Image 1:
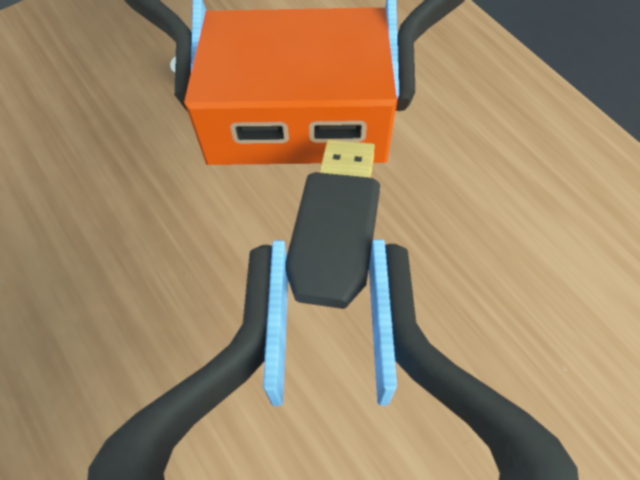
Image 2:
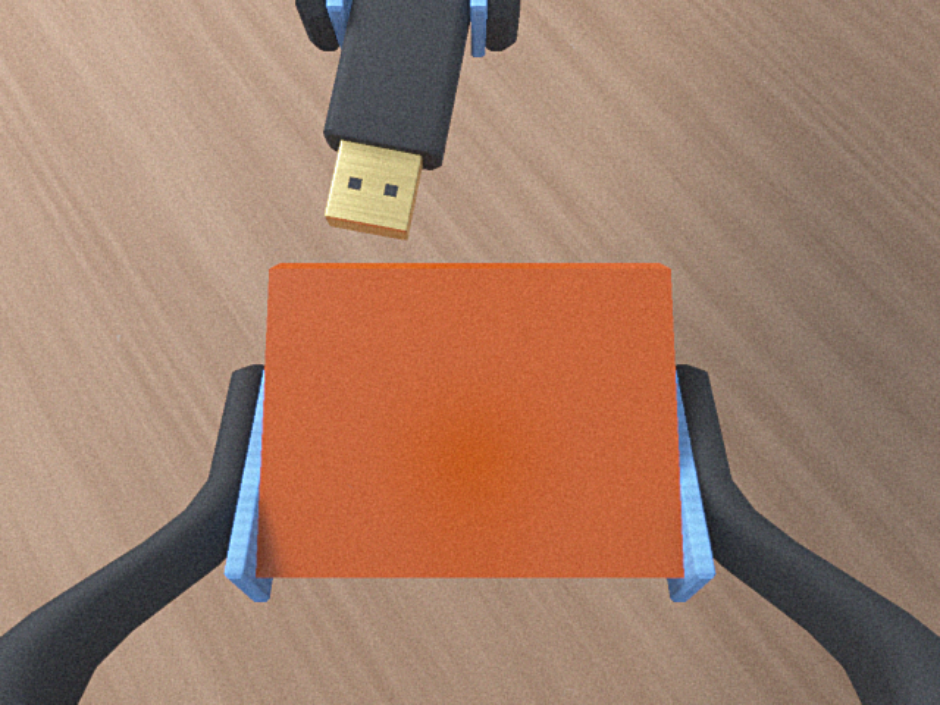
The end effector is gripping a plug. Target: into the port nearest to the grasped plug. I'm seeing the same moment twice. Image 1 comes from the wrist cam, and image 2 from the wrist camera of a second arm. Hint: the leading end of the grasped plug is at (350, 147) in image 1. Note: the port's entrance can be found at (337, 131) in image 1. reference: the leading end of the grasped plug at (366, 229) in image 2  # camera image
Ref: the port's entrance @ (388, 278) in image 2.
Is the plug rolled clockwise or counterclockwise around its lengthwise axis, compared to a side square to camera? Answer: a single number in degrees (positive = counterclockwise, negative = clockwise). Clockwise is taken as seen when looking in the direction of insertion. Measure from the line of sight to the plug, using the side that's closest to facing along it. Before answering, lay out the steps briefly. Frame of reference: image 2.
Across its tip, its midline runs from (326, 221) to (407, 237)
Square to the camera, that would run from (325, 219) to (406, 238)
So it's rolled about 10° clockwise
Final answer: -10

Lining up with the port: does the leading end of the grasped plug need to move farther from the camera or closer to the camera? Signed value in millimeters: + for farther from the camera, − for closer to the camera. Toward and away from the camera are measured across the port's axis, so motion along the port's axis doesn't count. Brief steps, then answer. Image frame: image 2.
Image 2: tip at (366, 229), port at (388, 278)
Image 1: tip at (350, 147), port at (337, 131)
Let g be the gap along the axis, d the offset away from image 2's camera, and s the offset to the right in image 2
s ≈ -3.3 mm
In image 2 it looks 7.1 mm out along the axis: 0.97 g - 0.25 d = 7.1
In image 1 it looks 4.0 mm out along the axis: 0.7 g + 0.71 d + 0.08 s = 4.0
Solving: g = 7.1 mm, d = -1.0 mm
Final answer: +1.0
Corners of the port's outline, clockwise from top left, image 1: (313, 125), (362, 124), (361, 138), (314, 139)
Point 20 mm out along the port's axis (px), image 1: (339, 191)
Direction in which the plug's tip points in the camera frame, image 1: [0.18, -0.83, 0.52]
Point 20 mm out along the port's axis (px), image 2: (391, 150)
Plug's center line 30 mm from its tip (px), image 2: (406, 42)
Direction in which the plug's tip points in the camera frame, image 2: [-0.18, 0.97, -0.14]
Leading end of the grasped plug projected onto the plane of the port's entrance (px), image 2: (365, 276)
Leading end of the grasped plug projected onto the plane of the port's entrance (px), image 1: (349, 127)
